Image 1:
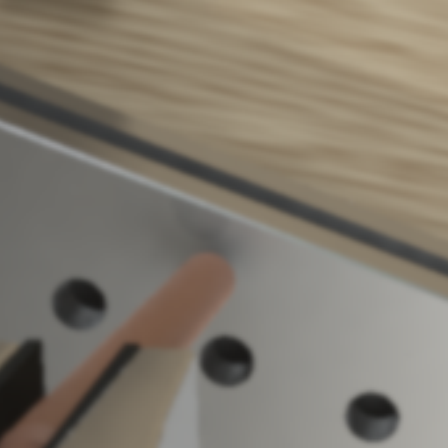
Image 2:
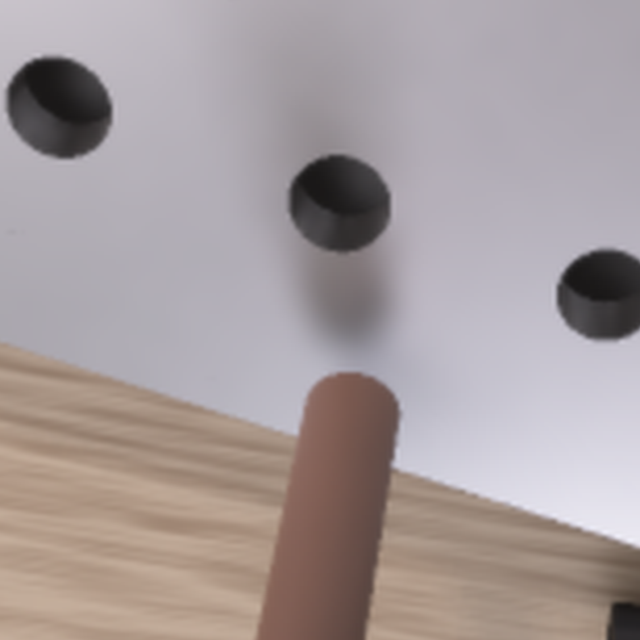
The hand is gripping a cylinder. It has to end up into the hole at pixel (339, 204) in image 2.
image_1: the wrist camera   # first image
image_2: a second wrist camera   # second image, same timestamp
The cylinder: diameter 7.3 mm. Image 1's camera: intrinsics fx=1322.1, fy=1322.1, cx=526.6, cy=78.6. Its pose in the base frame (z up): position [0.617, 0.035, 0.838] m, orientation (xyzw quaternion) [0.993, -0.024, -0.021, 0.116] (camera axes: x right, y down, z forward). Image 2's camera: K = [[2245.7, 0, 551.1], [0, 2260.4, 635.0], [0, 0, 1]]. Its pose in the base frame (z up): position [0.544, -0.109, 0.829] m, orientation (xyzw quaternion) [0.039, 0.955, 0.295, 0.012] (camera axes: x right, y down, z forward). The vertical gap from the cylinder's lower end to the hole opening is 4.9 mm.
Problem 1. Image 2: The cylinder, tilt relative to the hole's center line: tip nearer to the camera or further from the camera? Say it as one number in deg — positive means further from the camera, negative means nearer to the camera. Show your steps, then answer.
If it were straight, the cylinder would be seen about 29° from end-on
It's seen about 37° from end-on
Its rear end leans 37 - 29 = 8° further from the camera, so its tip points nearer to the camera
Final answer: -8
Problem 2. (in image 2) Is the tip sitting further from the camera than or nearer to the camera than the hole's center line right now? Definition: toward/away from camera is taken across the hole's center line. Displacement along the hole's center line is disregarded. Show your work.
Image 2: tip at x=354, y=403, hole at x=339, y=204
Image 1: tip at x=208, y=278, hole at x=226, y=361
Let g be the gap along the axis, d the offset away from image 2's camera, and s the offset to the right in image 2
s ≈ 3.5 mm
In image 2 it looks 14.4 mm out along the axis: 0.41 g + 0.91 d - 0.02 s = 14.4
In image 1 it looks -8.0 mm out along the axis: 0.49 g - 0.83 d + 0.26 s = -8.0
Solving: g = 5.0 mm, d = 13.7 mm
Final answer: further
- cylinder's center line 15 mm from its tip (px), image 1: x=180, y=309
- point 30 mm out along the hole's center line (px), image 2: x=303, y=397
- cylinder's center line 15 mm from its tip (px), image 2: x=330, y=529
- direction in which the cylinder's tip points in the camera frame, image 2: [0.05, -0.67, 0.74]
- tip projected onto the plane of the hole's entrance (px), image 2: x=358, y=373
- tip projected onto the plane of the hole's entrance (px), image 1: x=218, y=264
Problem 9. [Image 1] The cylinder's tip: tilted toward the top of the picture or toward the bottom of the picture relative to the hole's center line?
down
